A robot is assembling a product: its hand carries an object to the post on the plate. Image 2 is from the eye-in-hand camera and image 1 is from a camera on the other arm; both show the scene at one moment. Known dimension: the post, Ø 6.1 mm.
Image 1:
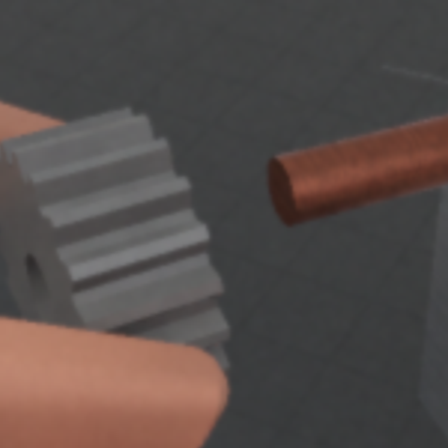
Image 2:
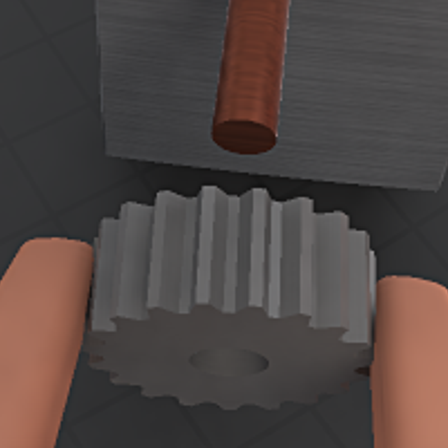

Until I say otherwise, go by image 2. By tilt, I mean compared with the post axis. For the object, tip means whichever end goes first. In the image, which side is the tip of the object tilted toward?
Left

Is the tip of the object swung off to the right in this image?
No.

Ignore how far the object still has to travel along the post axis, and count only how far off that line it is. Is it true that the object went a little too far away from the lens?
Yes

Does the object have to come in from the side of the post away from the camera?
Yes

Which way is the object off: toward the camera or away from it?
Away from the camera, 3.3 mm.
